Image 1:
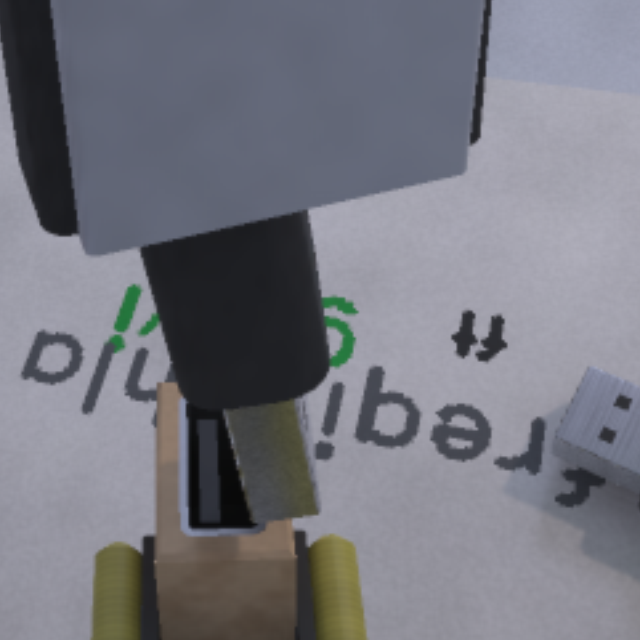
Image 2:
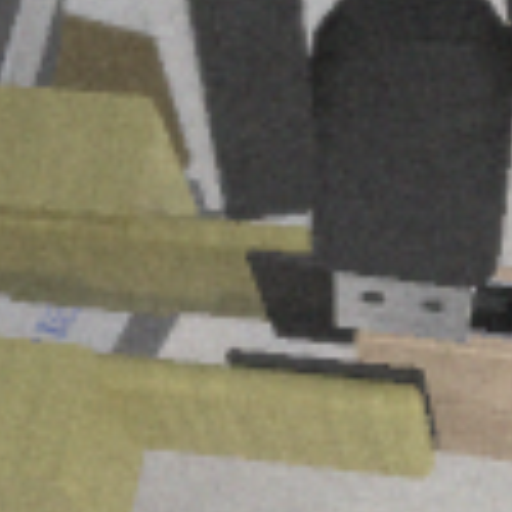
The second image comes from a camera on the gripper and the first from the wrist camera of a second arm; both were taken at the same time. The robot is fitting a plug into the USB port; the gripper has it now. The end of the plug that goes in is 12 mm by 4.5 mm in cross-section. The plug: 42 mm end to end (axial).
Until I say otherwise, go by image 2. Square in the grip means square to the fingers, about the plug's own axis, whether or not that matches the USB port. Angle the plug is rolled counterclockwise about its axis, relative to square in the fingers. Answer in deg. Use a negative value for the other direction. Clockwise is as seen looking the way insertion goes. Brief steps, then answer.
Across its leading end, its midline runs from (338, 306) to (470, 323)
Square in the fingers, that would run from (338, 321) to (470, 308)
So it's rolled about 15° clockwise
=> -15
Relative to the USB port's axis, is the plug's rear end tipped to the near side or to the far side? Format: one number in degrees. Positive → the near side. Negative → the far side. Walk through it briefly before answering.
Leading end at (404, 314)
30 mm back along its center line: (412, 108)
If it were straight, that would be at (402, 157)
The difference has a component of 51.4 px to the far side
At about 11.36 px/mm, that's 51.4 / 11.36 = 4.5 mm
Its rear end leans asin(4.5 / 30) = 9° that way, so its leading end points to the near side
=> -9
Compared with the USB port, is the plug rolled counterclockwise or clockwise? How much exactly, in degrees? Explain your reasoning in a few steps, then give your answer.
Across its leading end, its midline runs from (338, 306) to (470, 323)
Matched to the USB port, that would run from (338, 306) to (470, 323)
So it's rolled about 0°
=> 0°
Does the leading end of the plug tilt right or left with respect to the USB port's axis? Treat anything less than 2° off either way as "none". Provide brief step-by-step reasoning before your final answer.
Leading end at (404, 314)
30 mm back along its center line: (412, 108)
If it were straight, that would be at (402, 157)
The difference has a component of 8.9 px right
At about 12.97 px/mm, that's 8.9 / 12.97 = 0.7 mm
Its rear end leans asin(0.7 / 30) = 1° that way, so its leading end points left
=> none
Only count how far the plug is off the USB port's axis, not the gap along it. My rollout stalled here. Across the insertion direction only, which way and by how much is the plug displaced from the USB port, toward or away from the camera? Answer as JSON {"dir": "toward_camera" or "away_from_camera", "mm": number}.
{"dir": "toward_camera", "mm": 3.5}
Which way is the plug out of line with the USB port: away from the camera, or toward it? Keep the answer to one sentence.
It is out of line toward the camera.
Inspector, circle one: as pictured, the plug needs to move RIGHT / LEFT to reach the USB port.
Right
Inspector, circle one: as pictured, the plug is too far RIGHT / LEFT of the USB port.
Left
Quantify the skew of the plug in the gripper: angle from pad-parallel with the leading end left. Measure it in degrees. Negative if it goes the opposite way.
2
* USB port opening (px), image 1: (220, 460)
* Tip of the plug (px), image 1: (280, 450)
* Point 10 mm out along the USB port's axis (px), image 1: (216, 358)
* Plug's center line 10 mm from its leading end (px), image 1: (255, 342)
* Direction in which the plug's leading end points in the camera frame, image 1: [0.20, 0.80, 0.56]
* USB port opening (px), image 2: (453, 303)
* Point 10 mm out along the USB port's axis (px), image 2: (455, 257)
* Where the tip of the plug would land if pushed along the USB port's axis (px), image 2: (404, 337)
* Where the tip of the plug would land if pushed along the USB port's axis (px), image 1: (280, 501)
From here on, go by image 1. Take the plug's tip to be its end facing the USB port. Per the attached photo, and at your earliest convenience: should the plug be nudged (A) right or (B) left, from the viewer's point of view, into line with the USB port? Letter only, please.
B
